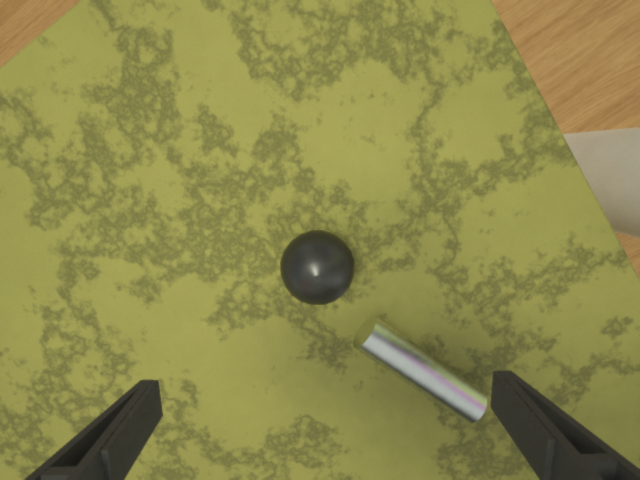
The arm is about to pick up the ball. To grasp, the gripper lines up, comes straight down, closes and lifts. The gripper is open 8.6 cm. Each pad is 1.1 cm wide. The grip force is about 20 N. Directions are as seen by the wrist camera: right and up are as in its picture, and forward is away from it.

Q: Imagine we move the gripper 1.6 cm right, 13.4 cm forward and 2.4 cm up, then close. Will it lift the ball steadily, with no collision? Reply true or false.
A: true

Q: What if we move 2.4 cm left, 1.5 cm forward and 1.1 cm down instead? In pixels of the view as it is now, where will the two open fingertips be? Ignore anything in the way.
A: (100, 412) and (388, 405)

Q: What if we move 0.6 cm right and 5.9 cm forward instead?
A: (233, 339) and (440, 333)

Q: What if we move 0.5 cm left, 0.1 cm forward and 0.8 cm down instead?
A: (144, 424) and (470, 416)

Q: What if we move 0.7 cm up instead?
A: (161, 369) and (491, 361)
